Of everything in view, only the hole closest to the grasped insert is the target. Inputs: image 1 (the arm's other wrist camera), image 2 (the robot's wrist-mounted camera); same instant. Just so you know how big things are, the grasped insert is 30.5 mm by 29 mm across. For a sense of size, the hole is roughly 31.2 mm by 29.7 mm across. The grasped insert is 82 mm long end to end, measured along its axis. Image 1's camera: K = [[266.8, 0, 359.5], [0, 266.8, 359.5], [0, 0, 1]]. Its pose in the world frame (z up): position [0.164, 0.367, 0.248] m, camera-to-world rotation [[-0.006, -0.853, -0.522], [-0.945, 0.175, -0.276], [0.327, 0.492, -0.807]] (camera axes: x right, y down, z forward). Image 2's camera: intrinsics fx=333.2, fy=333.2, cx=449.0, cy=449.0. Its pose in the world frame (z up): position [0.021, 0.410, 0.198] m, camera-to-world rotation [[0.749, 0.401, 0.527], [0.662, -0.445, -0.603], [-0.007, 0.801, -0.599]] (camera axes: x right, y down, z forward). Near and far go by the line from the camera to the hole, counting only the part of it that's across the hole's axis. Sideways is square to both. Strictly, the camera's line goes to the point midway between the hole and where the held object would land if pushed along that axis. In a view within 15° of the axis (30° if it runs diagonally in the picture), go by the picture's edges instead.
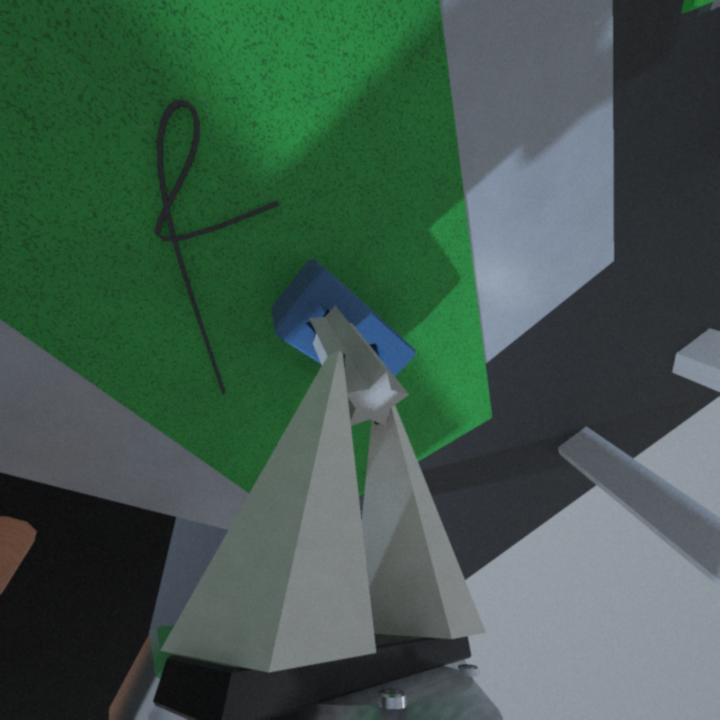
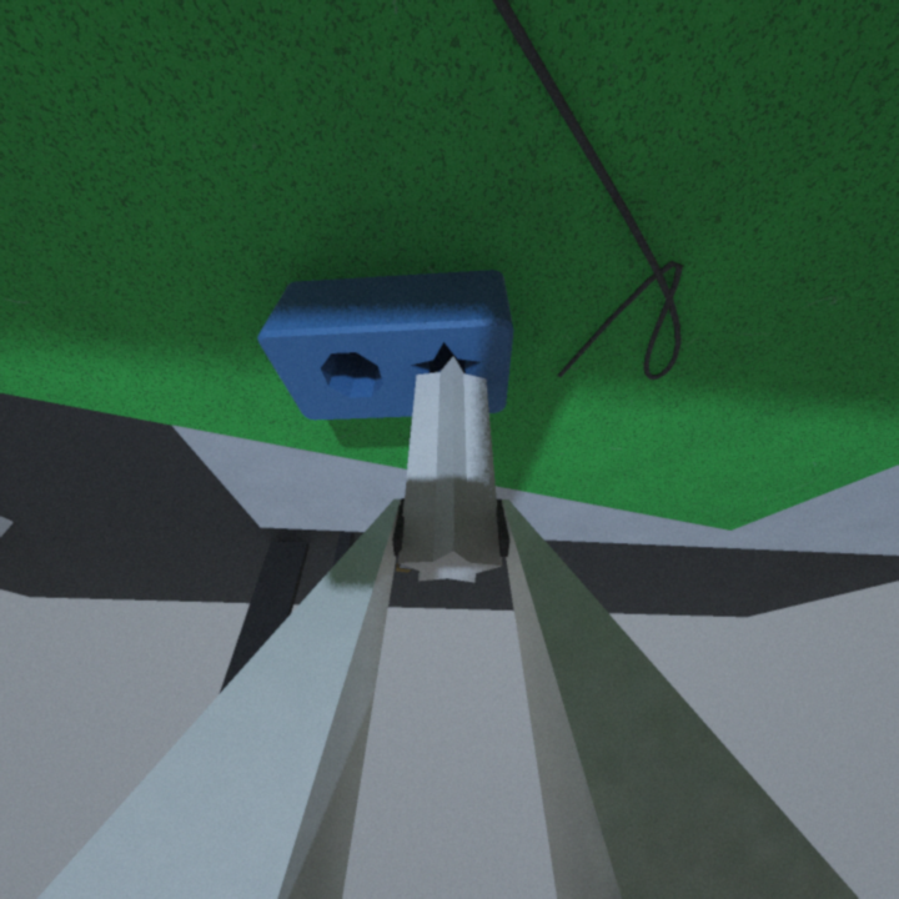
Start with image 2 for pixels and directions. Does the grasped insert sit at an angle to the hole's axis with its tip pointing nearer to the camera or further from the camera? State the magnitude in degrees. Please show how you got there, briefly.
Tip at (450, 385)
50 mm back along its center line: (450, 480)
If it were straight, that would be at (450, 480)
The difference has a component of 0.0 px further from the camera
At about 1.46 px/mm, that's 0.0 / 1.46 = 0.0 mm
Its back end leans asin(0.0 / 50) = 0° that way
Final answer: 0°
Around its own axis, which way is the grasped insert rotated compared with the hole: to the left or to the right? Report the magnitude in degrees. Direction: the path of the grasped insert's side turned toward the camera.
7° right
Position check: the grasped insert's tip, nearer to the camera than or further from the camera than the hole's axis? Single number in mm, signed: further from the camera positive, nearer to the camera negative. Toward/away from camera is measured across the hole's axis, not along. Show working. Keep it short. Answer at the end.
Image 2: tip at (450, 385), hole at (446, 372)
Image 1: tip at (330, 327), hole at (327, 329)
Let g be the gap along the axis, d the offset away from image 2's camera, and s the offset to the right in image 2
s ≈ 2.0 mm
In image 2 it looks 5.7 mm out along the axis: 0.65 g + 0.76 d - 0.01 s = 5.7
In image 1 it looks 2.1 mm across the axis (right is positive): 0.95 d - 0.3 s = 2.1
Solving: g = 5.5 mm, d = 2.8 mm
Final answer: 2.8
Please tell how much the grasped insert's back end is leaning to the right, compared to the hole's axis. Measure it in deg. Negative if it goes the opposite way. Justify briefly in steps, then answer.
Tip at (450, 385)
50 mm back along its center line: (450, 480)
If it were straight, that would be at (450, 480)
The difference has a component of 0.0 px to the right
At about 2.78 px/mm, that's 0.0 / 2.78 = 0.0 mm
Its back end leans asin(0.0 / 50) = 0° that way
Final answer: 0
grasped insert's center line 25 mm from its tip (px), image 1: (340, 344)
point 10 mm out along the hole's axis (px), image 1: (330, 335)
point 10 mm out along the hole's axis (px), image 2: (446, 387)
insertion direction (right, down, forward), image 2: [0.01, -0.80, 0.60]
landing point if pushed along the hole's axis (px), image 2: (450, 377)
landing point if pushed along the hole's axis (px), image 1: (328, 324)
